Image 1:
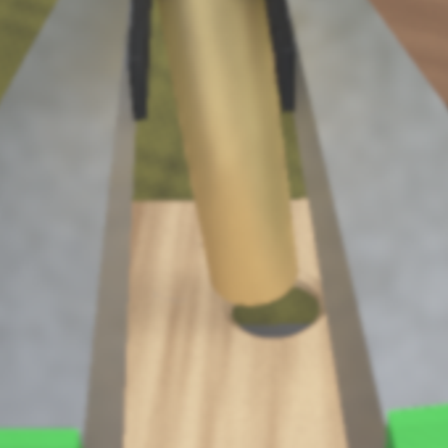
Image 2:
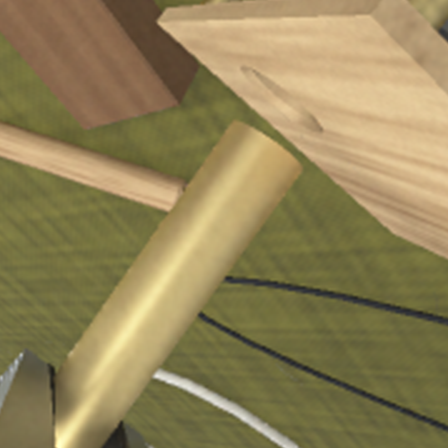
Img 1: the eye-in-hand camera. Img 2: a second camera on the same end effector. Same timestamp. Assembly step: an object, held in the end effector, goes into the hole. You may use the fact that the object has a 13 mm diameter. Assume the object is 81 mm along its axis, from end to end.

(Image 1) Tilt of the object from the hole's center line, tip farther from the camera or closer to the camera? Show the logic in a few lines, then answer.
Tip at (253, 272)
30 mm back along its center line: (228, 113)
If it were straight, that would be at (239, 104)
The difference has a component of 7.8 px closer to the camera
At about 4.32 px/mm, that's 7.8 / 4.32 = 1.8 mm
Its rear end leans asin(1.8 / 30) = 3° that way, so its tip points farther from the camera
Answer: Farther
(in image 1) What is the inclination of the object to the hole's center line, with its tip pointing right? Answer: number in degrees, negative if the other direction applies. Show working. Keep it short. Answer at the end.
Tip at (253, 272)
30 mm back along its center line: (228, 113)
If it were straight, that would be at (239, 104)
The difference has a component of 11.2 px left
At about 7.73 px/mm, that's 11.2 / 7.73 = 1.4 mm
Its rear end leans asin(1.4 / 30) = 3° that way, so its tip points right
Answer: 3
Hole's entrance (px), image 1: (275, 301)
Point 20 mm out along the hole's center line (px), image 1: (267, 198)
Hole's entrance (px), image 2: (281, 100)
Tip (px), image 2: (267, 145)
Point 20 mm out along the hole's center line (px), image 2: (196, 206)
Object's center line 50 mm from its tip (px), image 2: (81, 406)
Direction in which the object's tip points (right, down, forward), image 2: [0.57, -0.81, -0.15]
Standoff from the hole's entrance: 6.3 mm
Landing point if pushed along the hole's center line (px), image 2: (295, 111)
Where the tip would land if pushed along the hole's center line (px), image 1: (256, 303)
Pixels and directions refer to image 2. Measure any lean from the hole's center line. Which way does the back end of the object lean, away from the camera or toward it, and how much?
Toward the camera, 3 degrees.
